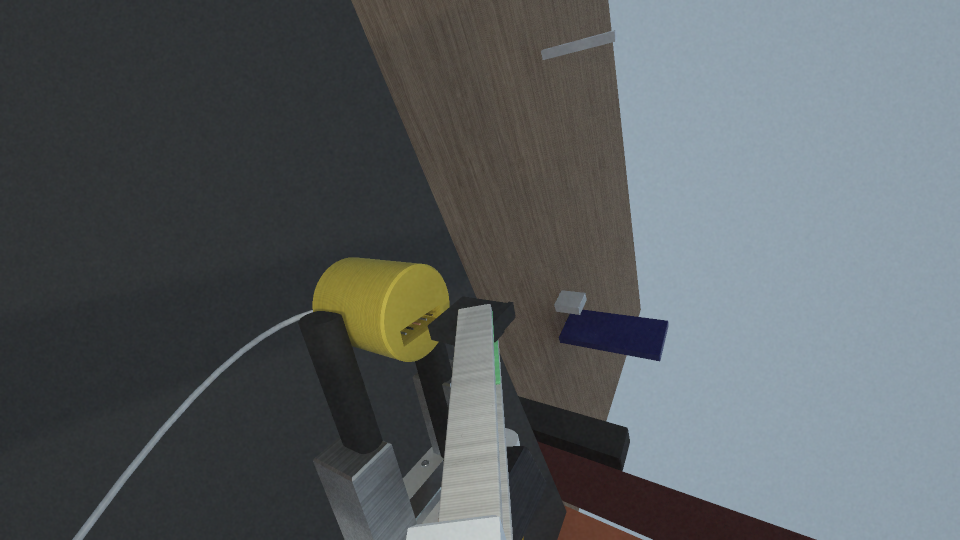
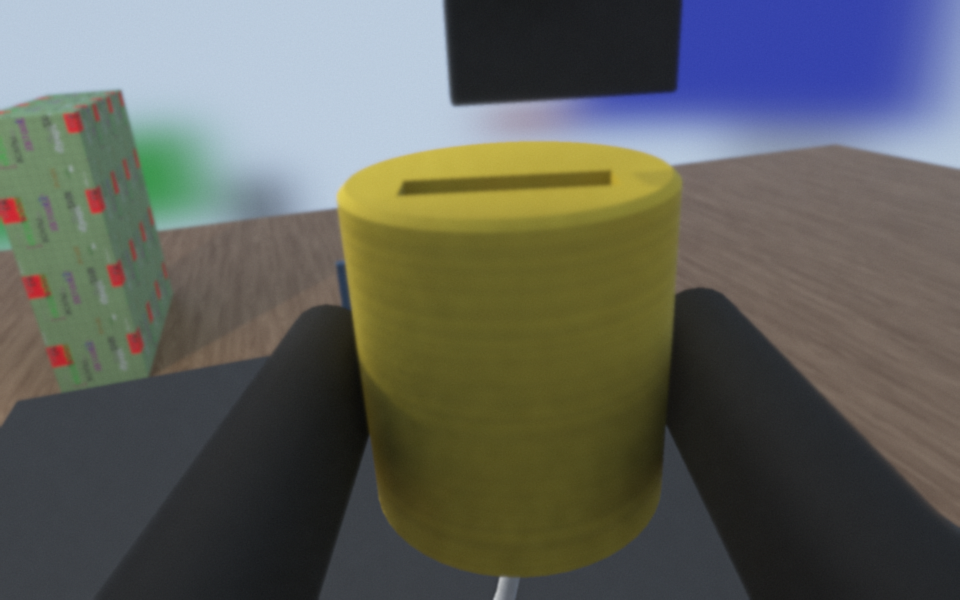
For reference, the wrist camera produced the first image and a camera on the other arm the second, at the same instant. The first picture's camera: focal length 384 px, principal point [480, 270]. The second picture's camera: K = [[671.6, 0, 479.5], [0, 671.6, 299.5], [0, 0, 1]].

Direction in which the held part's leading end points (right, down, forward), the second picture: [0.05, 0.91, 0.40]
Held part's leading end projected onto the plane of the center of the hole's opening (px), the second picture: [559, 175]
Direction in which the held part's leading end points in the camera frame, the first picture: [-0.83, -0.08, 0.56]
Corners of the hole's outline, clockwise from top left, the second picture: [403, 180], [611, 170], [622, 184], [396, 196]
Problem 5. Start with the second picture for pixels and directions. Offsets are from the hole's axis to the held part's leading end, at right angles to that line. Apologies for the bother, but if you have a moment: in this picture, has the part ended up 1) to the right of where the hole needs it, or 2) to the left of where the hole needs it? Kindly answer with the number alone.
1
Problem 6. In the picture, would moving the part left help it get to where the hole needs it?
Yes
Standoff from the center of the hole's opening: 8.8 mm
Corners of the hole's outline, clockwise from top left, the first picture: [400, 331], [439, 304], [442, 319], [403, 346]
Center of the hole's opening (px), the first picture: [422, 324]
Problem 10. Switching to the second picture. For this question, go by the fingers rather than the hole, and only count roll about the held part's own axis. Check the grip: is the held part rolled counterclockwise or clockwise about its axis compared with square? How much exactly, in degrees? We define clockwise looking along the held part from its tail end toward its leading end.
Clockwise, 3 degrees
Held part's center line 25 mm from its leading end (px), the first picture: [498, 326]
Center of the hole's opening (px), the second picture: [507, 182]
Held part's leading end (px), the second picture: [559, 96]
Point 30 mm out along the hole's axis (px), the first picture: [482, 337]
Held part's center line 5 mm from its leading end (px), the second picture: [559, 47]
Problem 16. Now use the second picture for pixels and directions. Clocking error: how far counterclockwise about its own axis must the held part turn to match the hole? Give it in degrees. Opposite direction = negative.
-4
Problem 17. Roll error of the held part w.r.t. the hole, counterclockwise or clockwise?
Counterclockwise
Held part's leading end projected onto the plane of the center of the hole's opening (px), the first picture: [430, 313]
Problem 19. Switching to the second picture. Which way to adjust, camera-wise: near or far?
Near.
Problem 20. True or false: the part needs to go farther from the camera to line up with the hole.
False
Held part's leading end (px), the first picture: [447, 316]
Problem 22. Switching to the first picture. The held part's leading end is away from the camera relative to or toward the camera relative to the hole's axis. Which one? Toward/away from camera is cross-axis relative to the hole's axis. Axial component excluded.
Away
